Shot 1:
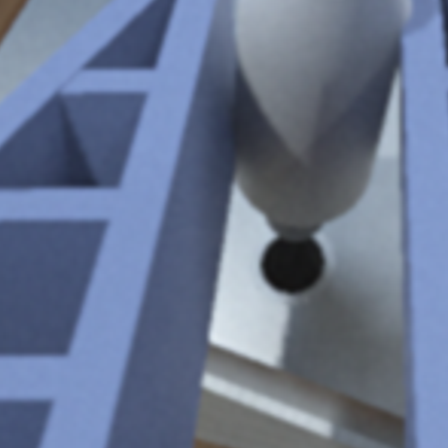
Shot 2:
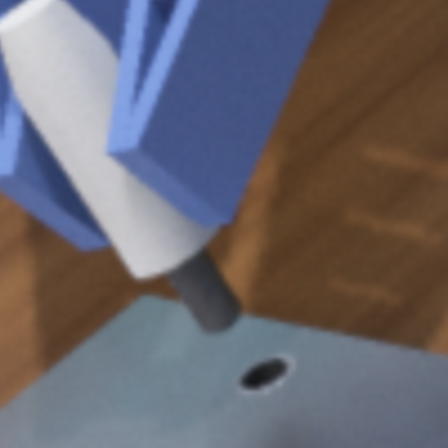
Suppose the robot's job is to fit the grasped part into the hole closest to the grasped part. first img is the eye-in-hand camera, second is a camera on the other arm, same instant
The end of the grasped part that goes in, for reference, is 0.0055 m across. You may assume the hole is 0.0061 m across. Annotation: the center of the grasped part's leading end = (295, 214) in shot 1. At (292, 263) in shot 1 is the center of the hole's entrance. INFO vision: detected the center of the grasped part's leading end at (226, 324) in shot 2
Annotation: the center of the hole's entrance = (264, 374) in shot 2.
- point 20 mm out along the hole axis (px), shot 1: (267, 169)
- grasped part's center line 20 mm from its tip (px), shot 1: (310, 107)
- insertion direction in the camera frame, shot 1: [0.03, 0.57, 0.82]
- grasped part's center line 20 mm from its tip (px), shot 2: (133, 180)
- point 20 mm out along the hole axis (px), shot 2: (197, 230)
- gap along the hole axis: 8.2 mm
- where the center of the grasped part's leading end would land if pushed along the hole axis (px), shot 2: (252, 381)
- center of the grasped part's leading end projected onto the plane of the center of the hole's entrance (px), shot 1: (303, 250)
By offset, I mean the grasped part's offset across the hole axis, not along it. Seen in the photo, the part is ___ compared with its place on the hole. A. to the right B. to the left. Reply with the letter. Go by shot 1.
A
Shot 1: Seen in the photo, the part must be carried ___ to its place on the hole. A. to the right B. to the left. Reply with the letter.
B
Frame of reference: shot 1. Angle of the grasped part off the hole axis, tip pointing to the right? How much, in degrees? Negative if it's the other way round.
-9
